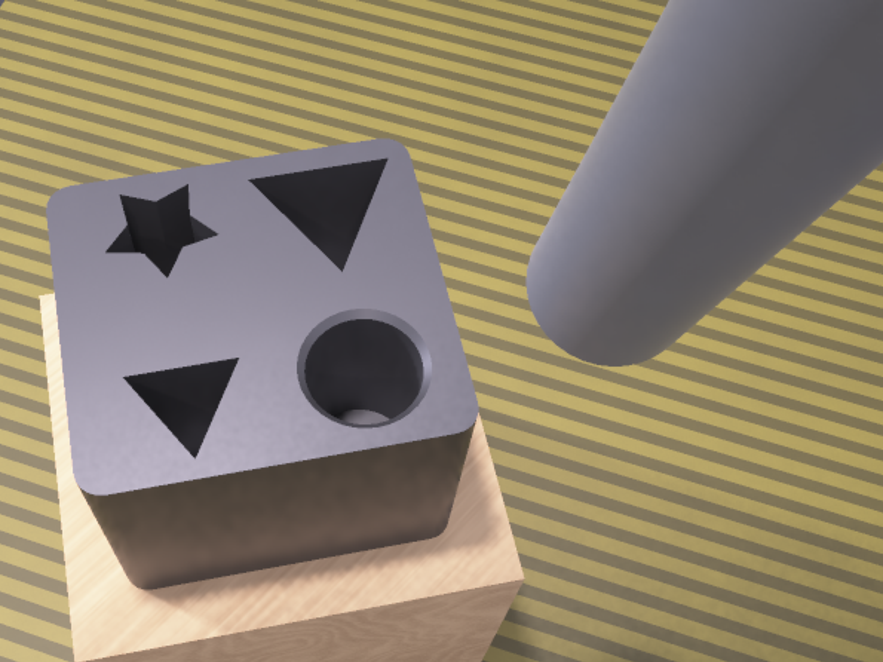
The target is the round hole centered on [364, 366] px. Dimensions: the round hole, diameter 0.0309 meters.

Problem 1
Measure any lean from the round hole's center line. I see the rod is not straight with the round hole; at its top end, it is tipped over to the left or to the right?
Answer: It is tipped to the right.

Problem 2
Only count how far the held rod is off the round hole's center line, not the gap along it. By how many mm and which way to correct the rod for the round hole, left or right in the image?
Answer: 47.0 mm left

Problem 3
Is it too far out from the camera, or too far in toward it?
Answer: Too far in toward the camera, 16.1 mm.

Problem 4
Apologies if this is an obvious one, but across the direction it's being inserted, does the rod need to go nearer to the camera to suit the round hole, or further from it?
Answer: further

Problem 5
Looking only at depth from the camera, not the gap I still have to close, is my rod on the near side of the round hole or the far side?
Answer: It's on the near side.

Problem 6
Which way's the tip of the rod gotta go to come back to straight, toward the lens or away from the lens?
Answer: Toward

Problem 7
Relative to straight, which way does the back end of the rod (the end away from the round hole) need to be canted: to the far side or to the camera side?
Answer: Far side
